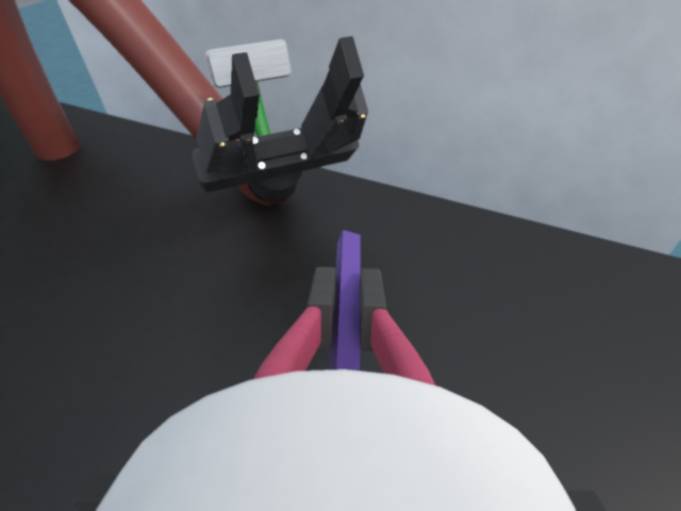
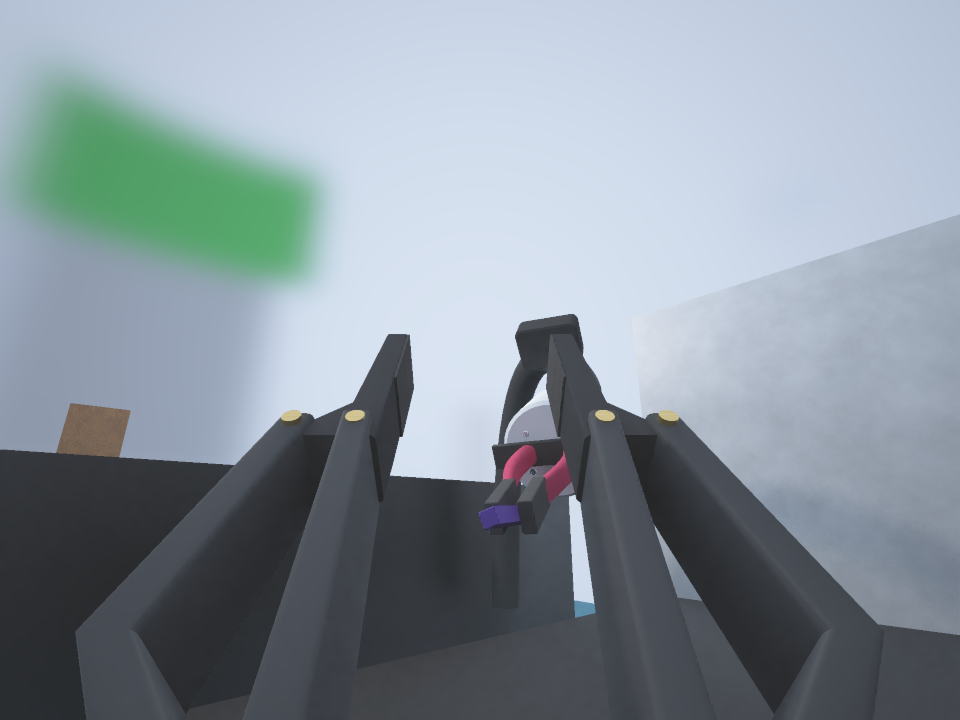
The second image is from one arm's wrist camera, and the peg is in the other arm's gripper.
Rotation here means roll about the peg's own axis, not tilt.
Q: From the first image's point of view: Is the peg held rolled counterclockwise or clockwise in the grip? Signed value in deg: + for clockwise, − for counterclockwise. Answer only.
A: +19
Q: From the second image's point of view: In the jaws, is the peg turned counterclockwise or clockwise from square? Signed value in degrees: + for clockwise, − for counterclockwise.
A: -19
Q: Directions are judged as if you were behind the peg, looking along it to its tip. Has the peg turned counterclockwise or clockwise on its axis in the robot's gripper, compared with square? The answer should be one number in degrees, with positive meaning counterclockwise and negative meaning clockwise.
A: -19
